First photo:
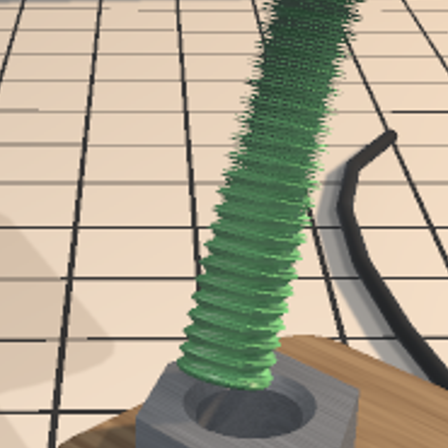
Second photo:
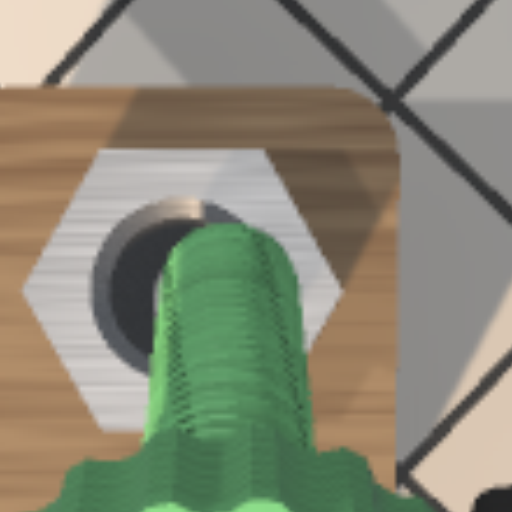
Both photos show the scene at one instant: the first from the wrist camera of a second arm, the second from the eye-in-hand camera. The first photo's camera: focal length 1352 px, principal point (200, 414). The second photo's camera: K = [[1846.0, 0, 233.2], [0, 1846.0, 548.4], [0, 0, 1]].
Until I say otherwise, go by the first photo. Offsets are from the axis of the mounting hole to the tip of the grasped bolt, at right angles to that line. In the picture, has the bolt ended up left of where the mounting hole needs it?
Yes
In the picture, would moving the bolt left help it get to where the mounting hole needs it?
No
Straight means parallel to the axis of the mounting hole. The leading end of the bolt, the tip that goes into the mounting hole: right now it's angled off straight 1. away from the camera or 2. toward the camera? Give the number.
2
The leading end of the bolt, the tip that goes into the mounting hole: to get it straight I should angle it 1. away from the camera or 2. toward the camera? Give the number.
1
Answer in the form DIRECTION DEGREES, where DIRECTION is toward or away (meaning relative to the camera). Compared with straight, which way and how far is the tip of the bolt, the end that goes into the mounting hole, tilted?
toward 17
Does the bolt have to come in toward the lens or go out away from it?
in
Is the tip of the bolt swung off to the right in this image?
No.
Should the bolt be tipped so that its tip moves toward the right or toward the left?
Its tip should move toward the right.
